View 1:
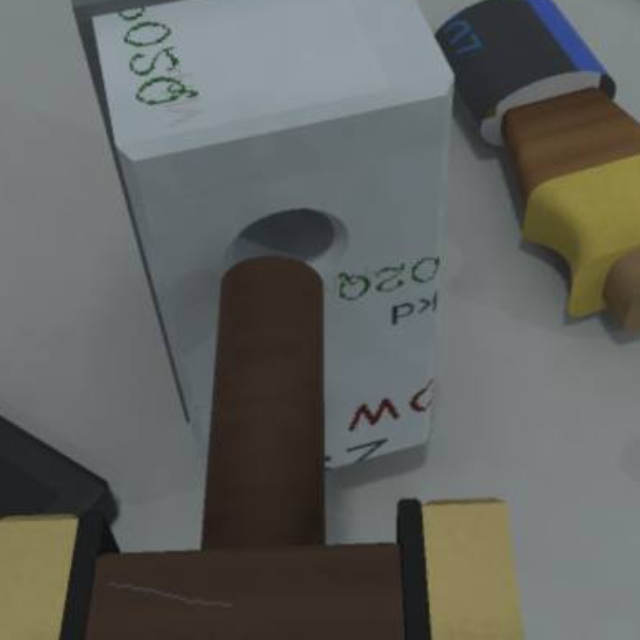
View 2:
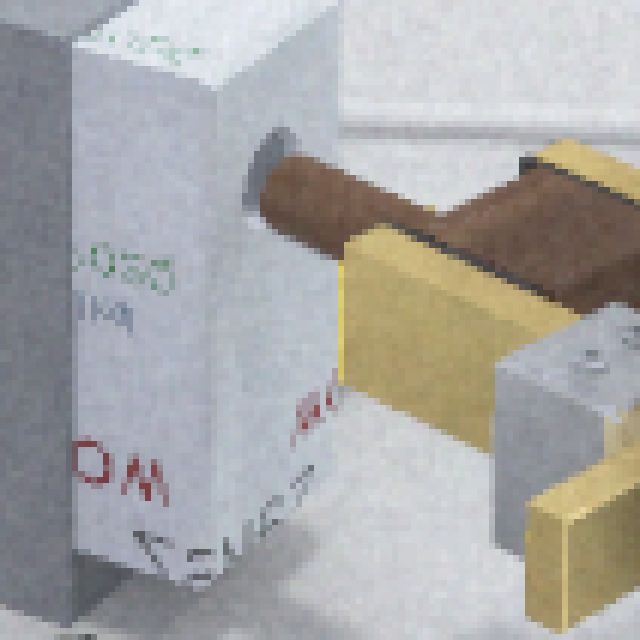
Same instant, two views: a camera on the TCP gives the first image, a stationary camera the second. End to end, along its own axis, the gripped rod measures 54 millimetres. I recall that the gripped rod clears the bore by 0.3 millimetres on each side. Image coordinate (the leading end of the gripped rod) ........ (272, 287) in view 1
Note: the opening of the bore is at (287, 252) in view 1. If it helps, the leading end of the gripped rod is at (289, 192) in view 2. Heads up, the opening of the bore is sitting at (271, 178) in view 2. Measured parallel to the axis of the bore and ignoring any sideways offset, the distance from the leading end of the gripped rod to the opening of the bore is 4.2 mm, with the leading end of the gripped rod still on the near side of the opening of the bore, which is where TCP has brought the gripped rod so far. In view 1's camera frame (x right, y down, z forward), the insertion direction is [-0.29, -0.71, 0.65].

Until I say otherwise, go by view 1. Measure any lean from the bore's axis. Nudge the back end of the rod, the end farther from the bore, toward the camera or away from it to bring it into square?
Away from it
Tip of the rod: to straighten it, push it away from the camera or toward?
Toward
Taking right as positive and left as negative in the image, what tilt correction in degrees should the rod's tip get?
-14°
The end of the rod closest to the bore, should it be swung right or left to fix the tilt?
It should be swung left.
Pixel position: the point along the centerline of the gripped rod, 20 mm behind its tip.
(265, 473)
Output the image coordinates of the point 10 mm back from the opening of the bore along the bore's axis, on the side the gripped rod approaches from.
(311, 330)
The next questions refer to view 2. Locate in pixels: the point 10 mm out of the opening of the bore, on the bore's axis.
(341, 198)
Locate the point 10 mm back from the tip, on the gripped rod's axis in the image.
(347, 219)
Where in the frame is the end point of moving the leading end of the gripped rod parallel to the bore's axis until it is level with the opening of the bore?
(260, 184)
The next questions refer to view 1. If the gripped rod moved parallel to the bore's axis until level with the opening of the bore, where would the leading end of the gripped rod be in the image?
(263, 255)
